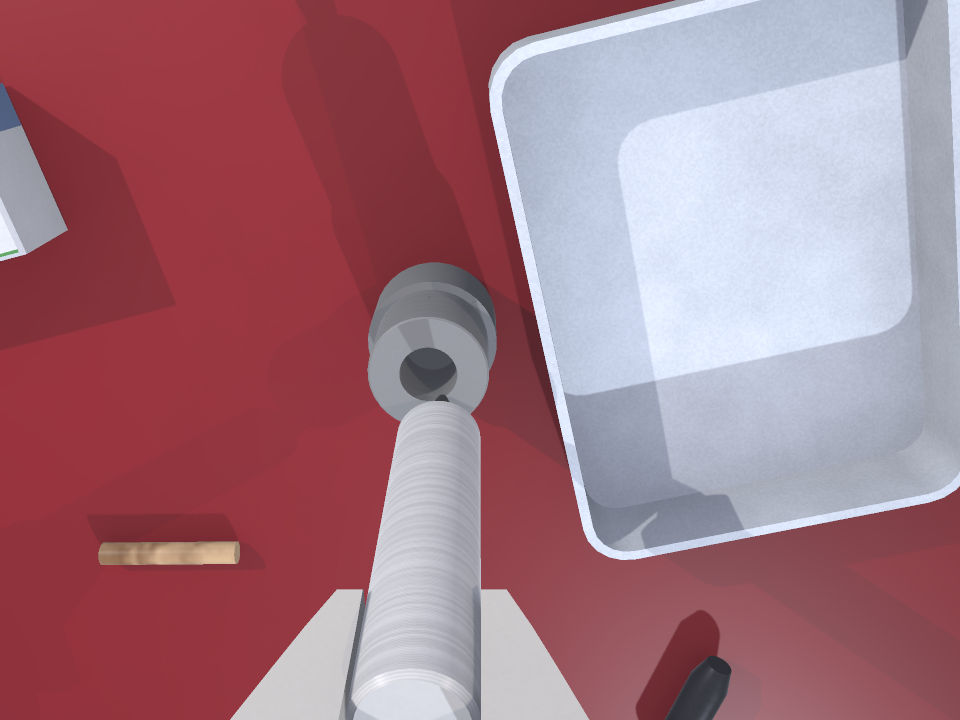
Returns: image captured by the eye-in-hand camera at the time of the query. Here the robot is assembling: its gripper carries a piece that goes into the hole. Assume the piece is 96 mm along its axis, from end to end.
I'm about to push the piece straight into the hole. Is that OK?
Not yet. Move the piece 3.7 mm left and 4.9 mm to the near side. Then slide it straight in.
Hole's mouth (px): [428, 374]
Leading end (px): [442, 399]
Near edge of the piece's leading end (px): [442, 394]
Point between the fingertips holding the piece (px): [422, 603]
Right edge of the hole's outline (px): [457, 377]
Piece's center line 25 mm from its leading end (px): [437, 452]
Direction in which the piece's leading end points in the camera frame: [0.00, -0.38, 0.93]
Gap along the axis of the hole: 1.2 mm
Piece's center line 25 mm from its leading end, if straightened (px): [437, 452]
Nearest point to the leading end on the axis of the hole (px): [428, 376]
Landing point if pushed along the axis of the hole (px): [442, 396]
